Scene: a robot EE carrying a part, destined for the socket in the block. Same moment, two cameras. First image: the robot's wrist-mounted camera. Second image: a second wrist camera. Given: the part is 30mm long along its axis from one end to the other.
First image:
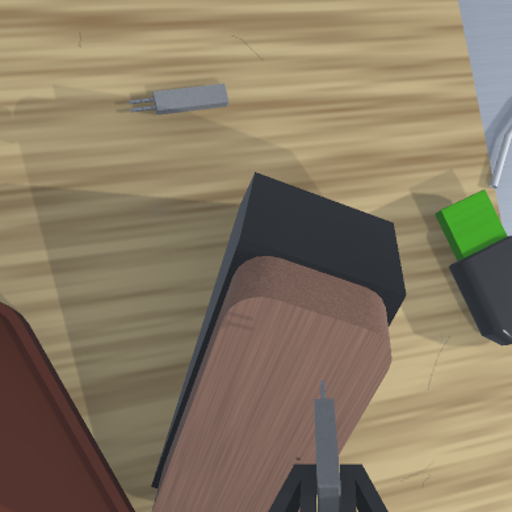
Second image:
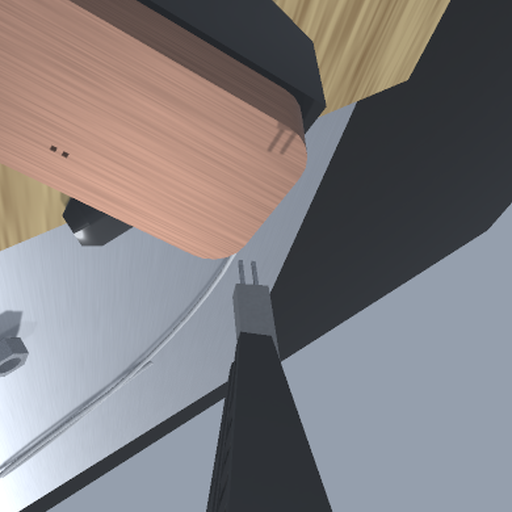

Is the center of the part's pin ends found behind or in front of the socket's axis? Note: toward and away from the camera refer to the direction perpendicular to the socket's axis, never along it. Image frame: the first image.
In front

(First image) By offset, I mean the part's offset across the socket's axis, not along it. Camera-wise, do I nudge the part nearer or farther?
farther

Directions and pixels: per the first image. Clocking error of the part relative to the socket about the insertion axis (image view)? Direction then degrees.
CCW 22 deg

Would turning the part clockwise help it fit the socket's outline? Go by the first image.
Yes.

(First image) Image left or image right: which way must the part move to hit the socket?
Image left

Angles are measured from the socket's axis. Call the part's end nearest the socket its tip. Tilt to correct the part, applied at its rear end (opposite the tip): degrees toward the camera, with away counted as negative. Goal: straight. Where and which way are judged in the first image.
-6°
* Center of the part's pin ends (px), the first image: (322, 387)
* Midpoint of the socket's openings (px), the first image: (296, 462)
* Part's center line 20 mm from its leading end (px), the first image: (326, 456)
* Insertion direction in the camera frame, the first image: [0.00, -0.58, 0.81]
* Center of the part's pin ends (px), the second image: (246, 261)
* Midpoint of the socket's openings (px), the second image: (59, 151)
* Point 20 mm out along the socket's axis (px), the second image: (32, 209)
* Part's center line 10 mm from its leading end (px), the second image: (251, 299)
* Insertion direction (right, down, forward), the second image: [0.00, -0.58, 0.81]
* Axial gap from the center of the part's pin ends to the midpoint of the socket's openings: 17 mm
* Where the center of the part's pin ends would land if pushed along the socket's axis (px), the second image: (247, 209)
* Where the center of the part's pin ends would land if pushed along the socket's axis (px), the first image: (323, 335)

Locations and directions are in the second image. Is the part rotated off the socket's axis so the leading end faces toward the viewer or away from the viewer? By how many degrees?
2° toward
